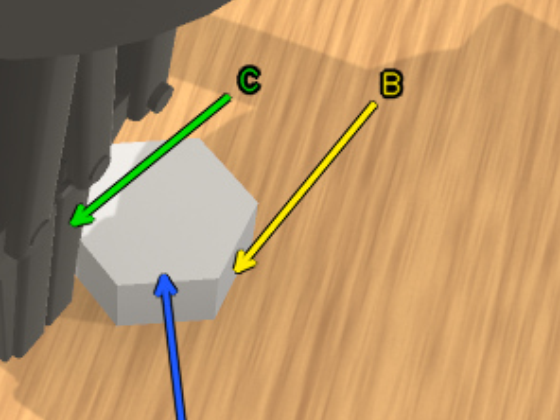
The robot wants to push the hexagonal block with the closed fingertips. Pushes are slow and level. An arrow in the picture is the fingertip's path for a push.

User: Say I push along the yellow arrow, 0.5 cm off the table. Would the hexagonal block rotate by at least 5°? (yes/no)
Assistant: yes
